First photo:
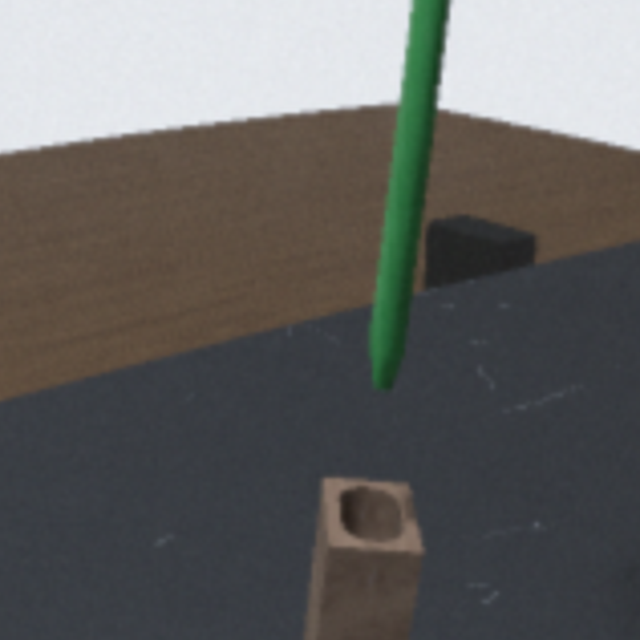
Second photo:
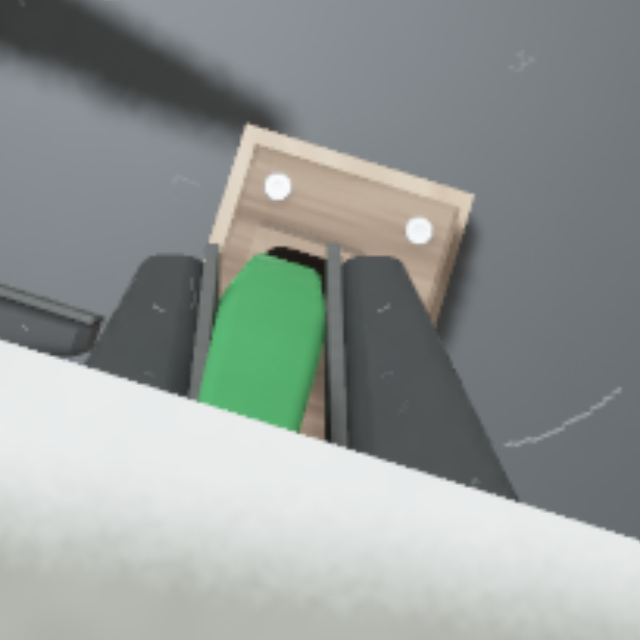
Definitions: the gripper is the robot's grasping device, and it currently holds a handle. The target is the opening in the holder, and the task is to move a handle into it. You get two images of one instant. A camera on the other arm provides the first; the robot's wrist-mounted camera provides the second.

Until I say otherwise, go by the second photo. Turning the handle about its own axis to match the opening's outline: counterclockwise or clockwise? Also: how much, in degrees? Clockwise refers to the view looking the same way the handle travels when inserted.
0.0°
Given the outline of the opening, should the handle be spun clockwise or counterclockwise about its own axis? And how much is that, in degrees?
0.0°
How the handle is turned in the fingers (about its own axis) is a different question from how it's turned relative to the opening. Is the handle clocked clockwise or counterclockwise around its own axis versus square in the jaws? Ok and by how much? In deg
clockwise, 17.0°
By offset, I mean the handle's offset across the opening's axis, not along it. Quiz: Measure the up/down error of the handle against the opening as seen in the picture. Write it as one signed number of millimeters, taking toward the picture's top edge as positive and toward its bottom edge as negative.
+1.8 mm
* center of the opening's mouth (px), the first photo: [370, 513]
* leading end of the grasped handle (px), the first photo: [381, 380]
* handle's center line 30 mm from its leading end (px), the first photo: [421, 76]
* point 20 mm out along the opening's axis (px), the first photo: [395, 334]
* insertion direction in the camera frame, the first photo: [-0.10, 0.89, 0.44]
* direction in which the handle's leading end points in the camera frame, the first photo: [-0.10, 0.89, 0.44]
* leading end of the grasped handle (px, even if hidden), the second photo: [284, 271]
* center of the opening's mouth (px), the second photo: [303, 278]
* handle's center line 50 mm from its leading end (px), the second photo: [276, 303]
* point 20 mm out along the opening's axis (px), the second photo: [303, 289]
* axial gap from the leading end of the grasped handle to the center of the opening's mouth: 16.0 mm
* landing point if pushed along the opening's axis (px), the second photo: [286, 264]
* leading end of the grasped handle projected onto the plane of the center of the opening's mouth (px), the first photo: [362, 524]
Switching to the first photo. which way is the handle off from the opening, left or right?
left
